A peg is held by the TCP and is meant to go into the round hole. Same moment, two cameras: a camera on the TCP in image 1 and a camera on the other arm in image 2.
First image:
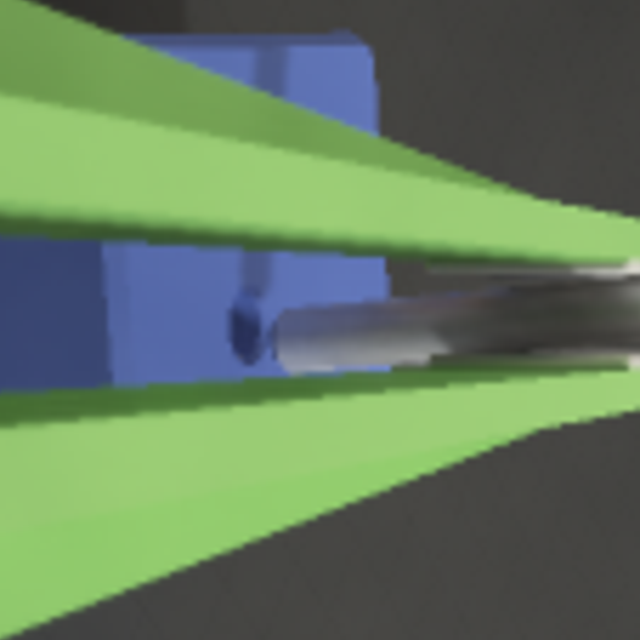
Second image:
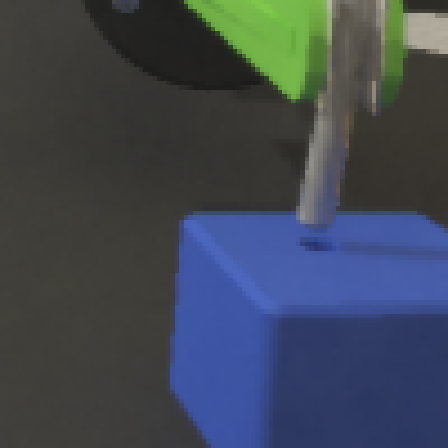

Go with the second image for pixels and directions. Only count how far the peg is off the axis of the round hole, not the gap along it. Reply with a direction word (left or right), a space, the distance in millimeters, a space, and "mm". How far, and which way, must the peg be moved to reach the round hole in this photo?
right 1.2 mm
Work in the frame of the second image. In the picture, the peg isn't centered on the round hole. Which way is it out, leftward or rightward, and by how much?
Leftward, 1.2 mm
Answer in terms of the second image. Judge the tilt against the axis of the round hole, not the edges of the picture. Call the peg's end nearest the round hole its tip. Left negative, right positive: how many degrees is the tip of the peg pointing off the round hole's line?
-5°
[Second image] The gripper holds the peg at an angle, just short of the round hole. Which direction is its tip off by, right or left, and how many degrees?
Left, 5 degrees
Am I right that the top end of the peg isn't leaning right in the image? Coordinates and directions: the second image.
No
